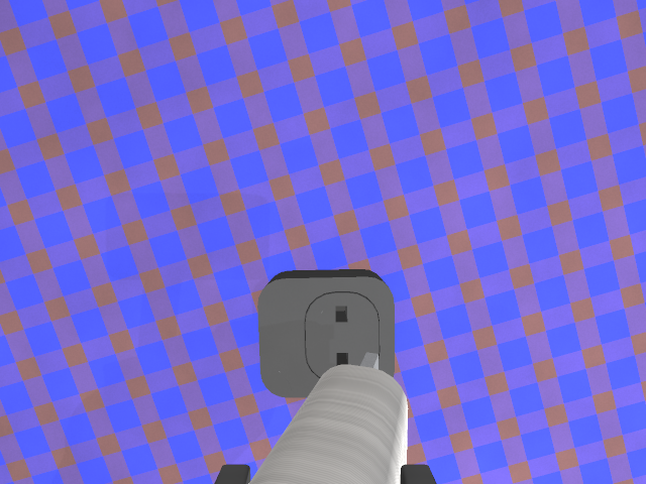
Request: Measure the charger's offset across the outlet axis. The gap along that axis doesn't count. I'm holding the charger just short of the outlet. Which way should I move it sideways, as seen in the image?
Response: Left.

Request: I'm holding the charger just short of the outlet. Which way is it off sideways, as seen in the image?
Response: Right.

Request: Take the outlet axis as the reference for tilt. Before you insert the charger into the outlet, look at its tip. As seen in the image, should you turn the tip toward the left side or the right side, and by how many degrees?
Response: The left side, 17 degrees

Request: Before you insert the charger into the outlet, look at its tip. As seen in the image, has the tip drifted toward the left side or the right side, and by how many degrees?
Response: The right side, 17 degrees

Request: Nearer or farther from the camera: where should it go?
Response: nearer

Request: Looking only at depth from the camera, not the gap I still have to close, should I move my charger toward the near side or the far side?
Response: Toward the near side.
